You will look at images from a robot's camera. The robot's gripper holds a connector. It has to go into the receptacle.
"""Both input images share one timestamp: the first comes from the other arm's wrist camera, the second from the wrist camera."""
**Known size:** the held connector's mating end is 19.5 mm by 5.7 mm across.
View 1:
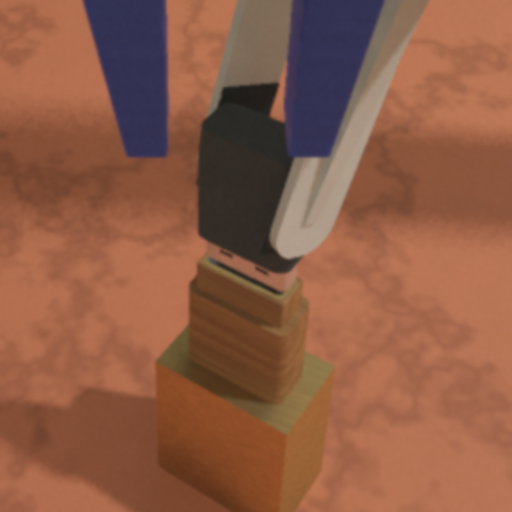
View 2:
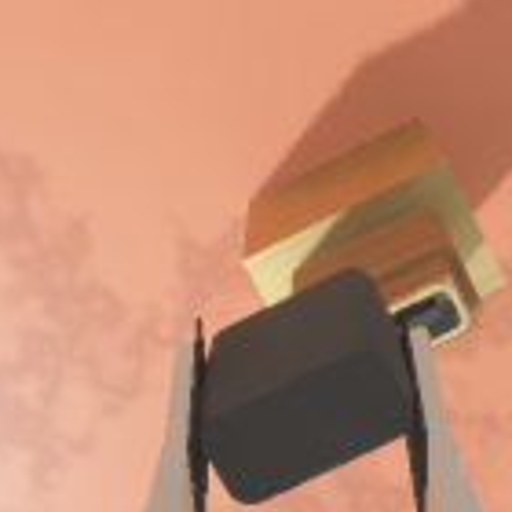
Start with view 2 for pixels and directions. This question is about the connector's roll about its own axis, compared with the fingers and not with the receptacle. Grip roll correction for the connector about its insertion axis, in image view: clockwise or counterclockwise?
clockwise
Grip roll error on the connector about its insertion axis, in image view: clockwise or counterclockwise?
counterclockwise
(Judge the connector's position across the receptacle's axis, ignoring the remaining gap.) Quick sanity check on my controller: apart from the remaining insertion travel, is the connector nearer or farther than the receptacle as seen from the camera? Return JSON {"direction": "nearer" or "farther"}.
{"direction": "nearer"}
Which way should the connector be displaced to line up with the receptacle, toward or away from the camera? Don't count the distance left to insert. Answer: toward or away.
away
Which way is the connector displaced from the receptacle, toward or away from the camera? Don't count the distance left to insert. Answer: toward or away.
toward
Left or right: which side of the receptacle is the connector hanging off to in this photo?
left
